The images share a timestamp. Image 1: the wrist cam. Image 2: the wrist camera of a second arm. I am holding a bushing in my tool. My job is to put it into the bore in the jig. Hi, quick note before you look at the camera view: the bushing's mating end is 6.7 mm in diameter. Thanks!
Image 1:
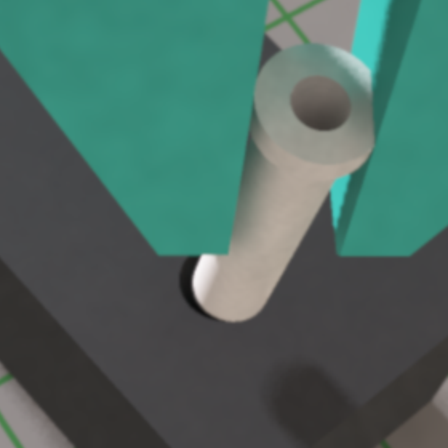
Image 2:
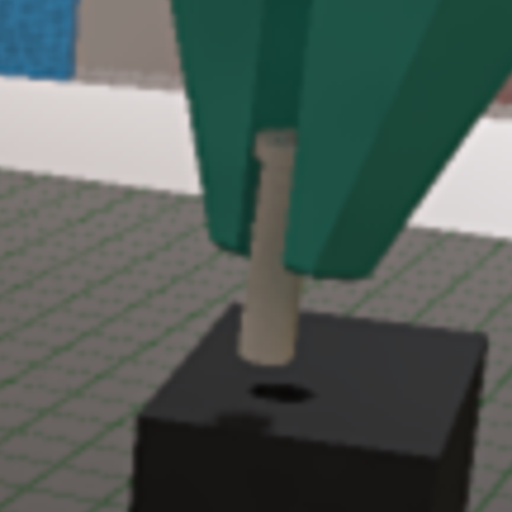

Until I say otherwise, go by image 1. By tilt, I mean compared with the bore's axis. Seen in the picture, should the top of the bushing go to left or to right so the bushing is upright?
left
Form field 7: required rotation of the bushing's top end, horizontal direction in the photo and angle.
Left, 6.3°
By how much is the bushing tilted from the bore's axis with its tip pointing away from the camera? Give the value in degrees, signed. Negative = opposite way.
0.8
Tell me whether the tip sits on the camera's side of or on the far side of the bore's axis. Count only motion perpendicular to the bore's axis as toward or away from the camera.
Camera's side
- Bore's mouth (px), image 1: [222, 281]
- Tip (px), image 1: [231, 285]
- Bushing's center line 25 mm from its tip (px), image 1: [310, 125]
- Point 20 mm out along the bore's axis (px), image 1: [249, 156]
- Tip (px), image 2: [265, 354]
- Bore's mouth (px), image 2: [281, 392]
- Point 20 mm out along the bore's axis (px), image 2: [296, 237]
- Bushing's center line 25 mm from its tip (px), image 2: [291, 161]
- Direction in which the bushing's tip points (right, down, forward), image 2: [-0.06, 0.91, 0.41]
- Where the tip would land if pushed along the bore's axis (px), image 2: [261, 396]
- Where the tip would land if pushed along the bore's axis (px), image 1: [224, 314]
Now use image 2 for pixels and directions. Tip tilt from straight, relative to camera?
6.0° away from the camera.
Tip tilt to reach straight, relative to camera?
6.0° toward the camera.
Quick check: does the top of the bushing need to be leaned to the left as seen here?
Yes.
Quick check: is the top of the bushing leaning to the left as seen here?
No.
